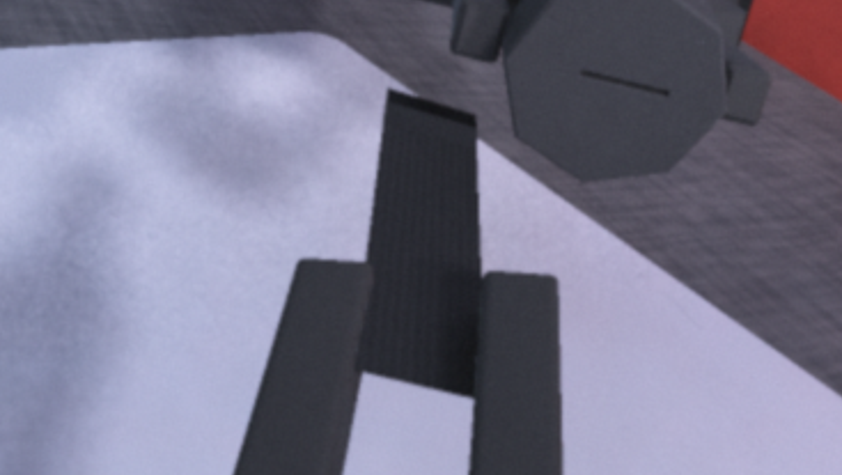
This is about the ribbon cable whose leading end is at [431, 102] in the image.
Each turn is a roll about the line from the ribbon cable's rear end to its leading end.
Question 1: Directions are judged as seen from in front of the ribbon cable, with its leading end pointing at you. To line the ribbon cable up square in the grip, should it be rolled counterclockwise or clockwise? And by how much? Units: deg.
clockwise, 18 degrees
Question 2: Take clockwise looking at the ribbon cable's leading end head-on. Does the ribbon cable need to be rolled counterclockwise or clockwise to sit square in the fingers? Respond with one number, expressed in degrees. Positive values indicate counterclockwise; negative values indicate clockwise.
-18
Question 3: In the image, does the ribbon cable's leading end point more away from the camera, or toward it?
away
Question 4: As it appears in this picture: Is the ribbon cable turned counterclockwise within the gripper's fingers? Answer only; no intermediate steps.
no
